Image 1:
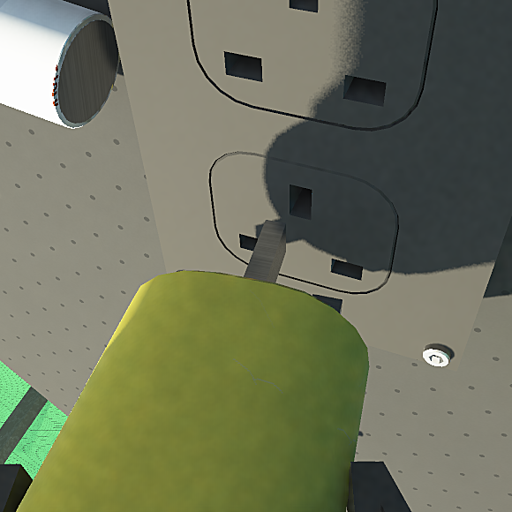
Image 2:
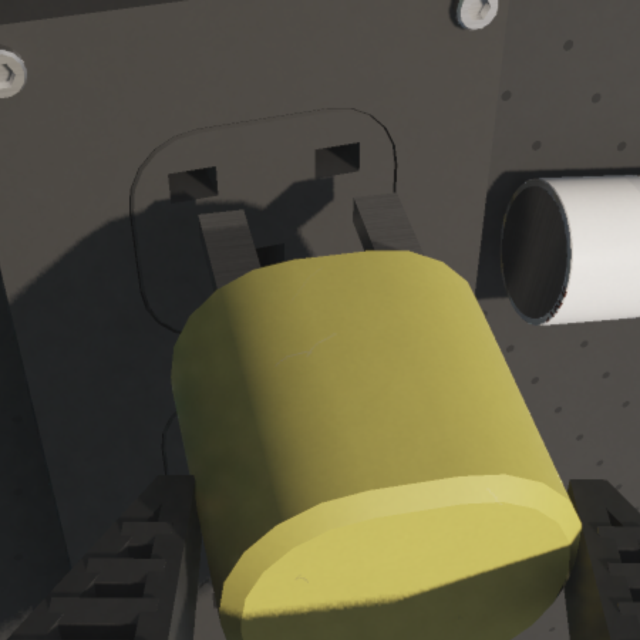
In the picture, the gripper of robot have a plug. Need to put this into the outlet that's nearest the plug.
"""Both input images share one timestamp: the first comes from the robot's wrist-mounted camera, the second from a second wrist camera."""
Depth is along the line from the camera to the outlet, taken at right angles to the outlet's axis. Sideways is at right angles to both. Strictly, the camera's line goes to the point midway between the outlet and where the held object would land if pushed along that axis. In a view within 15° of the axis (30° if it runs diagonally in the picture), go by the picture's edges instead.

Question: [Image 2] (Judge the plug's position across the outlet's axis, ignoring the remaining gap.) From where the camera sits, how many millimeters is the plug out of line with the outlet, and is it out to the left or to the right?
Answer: 1.1 mm, to the right
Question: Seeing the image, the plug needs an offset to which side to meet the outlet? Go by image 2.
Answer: The left
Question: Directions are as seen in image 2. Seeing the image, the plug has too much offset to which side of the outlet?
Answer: The right
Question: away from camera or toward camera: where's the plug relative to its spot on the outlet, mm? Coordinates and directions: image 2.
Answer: away from camera, 0.8 mm
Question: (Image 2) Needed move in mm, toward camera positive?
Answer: 0.8 mm
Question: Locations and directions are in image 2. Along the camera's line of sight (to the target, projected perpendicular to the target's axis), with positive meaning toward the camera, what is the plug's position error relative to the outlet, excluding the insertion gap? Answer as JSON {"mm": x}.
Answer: {"mm": -0.8}
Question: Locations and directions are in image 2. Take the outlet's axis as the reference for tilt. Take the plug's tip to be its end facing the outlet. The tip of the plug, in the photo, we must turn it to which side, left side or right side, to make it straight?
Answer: left
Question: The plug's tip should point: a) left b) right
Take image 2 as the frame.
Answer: a
